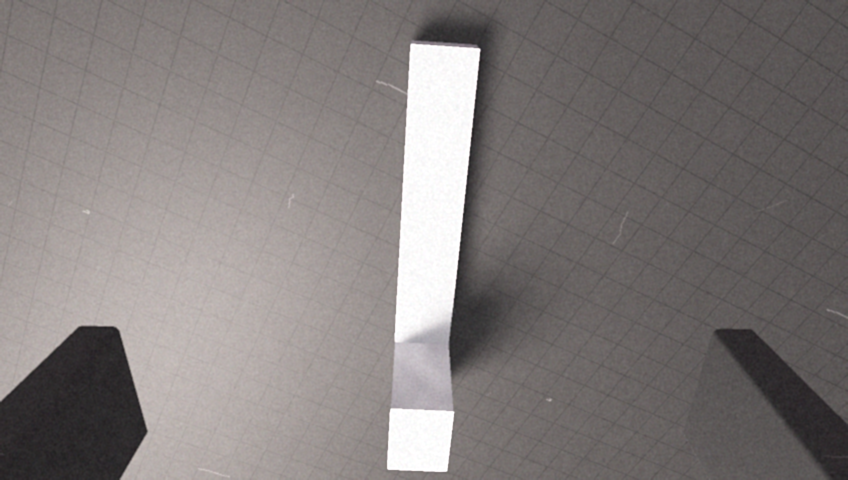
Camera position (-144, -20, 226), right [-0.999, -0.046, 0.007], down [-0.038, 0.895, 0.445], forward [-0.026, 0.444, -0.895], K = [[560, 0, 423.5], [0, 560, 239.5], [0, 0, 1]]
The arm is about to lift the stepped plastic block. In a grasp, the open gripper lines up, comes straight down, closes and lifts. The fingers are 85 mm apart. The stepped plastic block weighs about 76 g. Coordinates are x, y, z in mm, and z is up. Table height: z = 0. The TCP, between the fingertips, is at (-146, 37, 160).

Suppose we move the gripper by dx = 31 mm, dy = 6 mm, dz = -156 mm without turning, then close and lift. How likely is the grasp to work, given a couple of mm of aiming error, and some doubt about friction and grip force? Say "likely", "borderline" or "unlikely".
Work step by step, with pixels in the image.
Open fingertips: (236, 130) and (446, 132)
Their height above the table: 3 mm
Way in: a finger hits the stepped plastic block at (459, 163).
Answer: unlikely
